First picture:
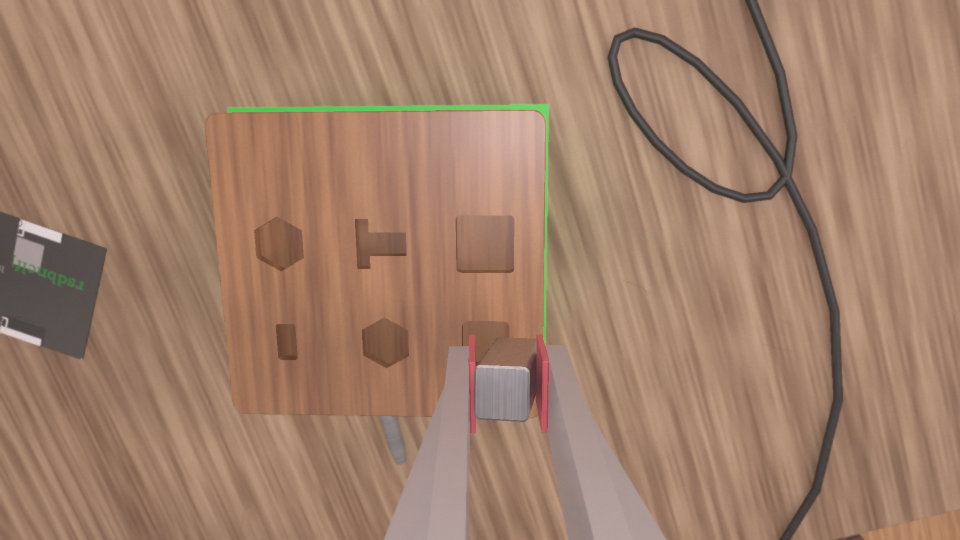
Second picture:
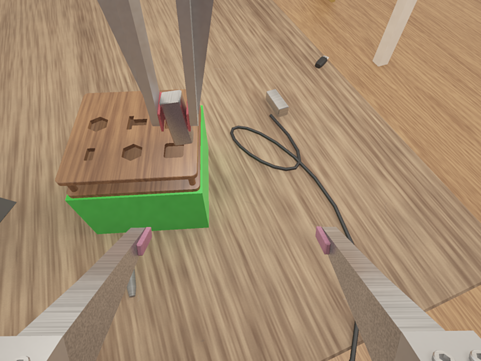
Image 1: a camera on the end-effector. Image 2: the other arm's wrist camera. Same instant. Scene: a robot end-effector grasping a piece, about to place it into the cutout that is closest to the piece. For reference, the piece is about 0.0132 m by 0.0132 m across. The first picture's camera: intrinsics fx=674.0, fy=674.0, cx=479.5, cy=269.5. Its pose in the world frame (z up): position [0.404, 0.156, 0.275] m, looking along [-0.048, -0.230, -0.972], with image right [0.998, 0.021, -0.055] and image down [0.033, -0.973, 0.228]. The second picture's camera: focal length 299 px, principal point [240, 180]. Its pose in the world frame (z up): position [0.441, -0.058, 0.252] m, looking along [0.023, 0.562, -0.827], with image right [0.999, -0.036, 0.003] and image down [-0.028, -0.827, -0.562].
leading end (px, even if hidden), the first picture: [517, 360]
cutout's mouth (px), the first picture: [485, 343]
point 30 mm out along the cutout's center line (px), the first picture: [480, 382]
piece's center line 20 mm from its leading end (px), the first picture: [508, 378]
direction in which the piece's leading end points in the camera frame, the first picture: [0.16, -0.10, 0.98]
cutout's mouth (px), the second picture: [173, 150]
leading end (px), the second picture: [184, 138]
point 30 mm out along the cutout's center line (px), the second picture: [165, 120]
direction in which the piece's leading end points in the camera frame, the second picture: [0.11, 0.66, 0.75]
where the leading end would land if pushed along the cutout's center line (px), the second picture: [186, 150]
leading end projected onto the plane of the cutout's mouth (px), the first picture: [517, 345]

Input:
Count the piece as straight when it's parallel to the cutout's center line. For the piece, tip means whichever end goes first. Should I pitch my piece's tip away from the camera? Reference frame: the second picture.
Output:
Yes.

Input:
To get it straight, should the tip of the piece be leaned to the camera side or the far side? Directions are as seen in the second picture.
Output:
Lean it 9° to the far side.

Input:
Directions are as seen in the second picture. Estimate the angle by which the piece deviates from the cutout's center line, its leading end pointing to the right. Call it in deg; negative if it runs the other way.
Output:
4

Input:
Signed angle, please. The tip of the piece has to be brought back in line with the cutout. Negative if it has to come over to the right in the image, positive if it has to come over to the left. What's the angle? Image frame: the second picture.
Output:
4°

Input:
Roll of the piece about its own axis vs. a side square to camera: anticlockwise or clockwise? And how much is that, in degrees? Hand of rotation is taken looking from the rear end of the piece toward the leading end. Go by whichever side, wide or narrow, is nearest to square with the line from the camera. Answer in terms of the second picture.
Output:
15° clockwise

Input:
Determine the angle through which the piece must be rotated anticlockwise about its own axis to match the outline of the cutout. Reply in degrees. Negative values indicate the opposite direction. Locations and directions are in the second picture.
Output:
0

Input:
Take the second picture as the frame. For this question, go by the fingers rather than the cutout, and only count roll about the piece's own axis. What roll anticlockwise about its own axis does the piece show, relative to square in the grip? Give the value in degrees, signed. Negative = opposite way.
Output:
-1

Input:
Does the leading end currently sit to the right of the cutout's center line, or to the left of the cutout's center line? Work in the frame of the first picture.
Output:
right
